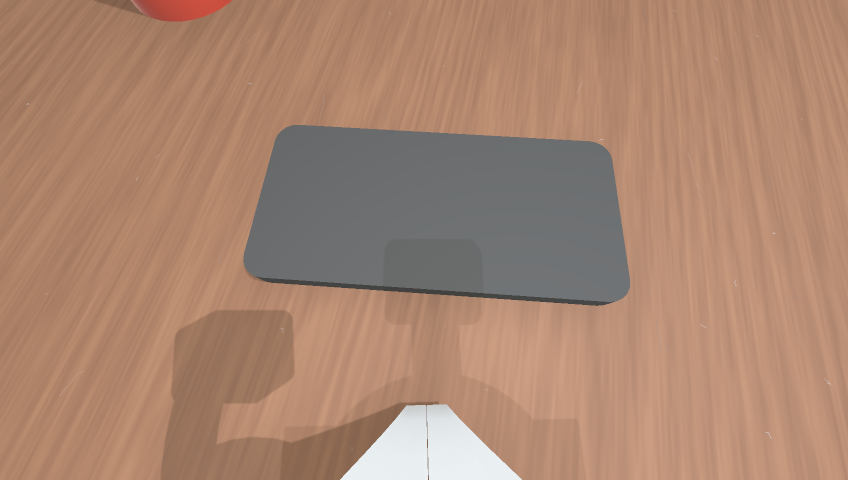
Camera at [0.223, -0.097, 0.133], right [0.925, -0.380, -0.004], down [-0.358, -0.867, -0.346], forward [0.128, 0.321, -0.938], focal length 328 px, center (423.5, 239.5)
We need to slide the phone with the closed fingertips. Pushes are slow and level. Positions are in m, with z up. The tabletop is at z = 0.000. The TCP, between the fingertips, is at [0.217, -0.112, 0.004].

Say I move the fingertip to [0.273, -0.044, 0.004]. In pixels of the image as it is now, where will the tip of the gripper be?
[485, 196]

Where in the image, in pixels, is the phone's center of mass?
[437, 208]

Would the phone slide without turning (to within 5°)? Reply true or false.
false
